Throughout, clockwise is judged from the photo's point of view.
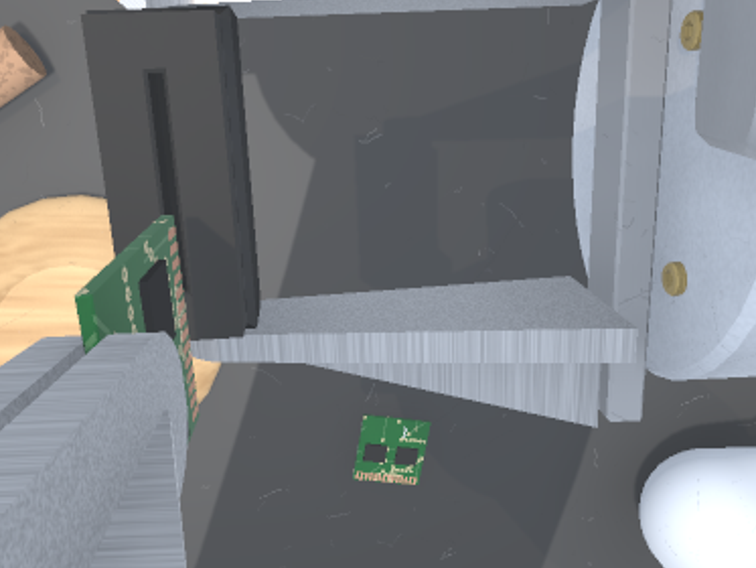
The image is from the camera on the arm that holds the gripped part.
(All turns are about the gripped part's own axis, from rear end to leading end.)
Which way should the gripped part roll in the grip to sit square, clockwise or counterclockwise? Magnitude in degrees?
0°
